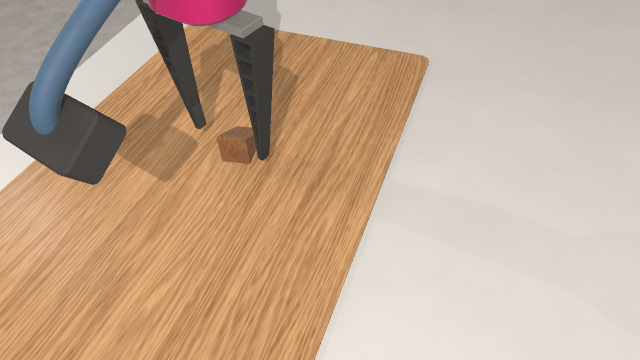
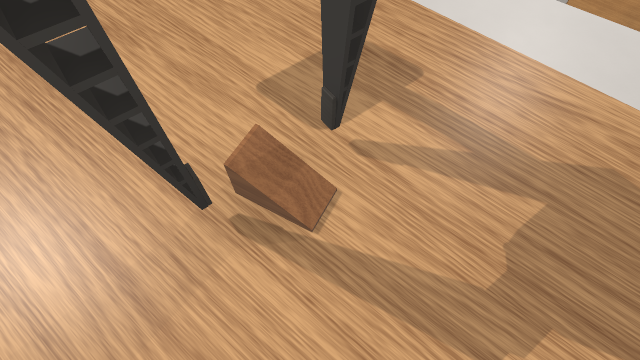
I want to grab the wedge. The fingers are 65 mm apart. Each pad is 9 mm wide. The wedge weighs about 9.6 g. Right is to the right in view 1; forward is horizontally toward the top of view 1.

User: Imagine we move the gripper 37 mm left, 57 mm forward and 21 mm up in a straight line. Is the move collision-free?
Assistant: No
